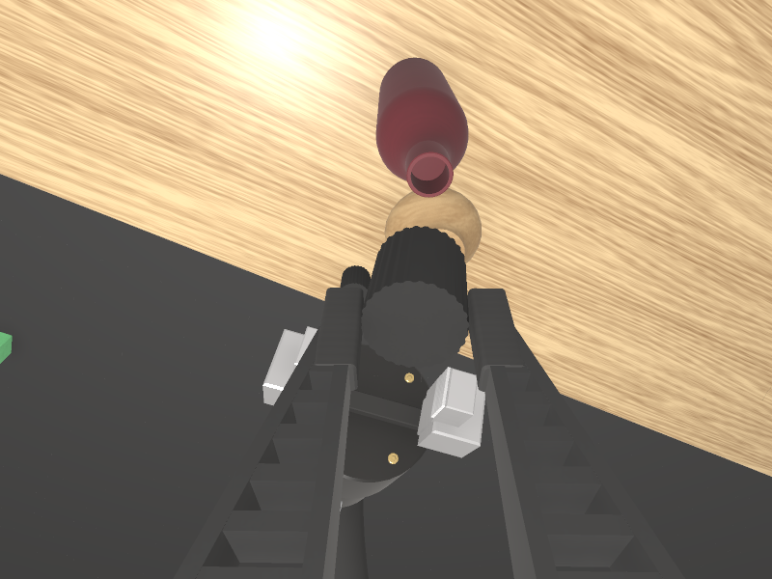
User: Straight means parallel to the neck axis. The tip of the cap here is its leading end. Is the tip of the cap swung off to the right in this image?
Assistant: Yes.
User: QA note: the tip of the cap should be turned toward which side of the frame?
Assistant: Left
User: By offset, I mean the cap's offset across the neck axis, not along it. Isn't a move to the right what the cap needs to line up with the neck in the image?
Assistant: Yes
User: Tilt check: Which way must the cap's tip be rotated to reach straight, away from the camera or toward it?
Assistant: The tip must be rotated 2° toward the camera.
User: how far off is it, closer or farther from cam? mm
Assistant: closer, 1.9 mm
